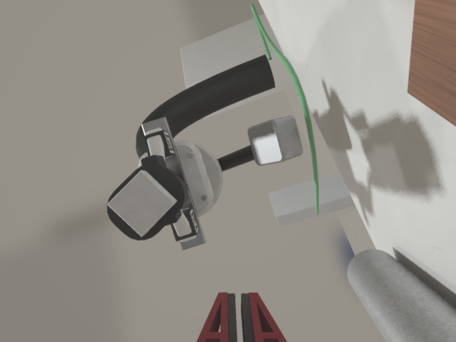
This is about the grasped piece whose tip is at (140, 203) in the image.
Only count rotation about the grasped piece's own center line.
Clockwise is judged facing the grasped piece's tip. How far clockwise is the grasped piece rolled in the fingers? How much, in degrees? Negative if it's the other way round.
-28
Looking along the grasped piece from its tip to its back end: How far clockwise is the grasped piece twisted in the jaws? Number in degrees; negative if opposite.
-28
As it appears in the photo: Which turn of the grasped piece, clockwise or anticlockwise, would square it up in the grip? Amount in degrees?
28° clockwise
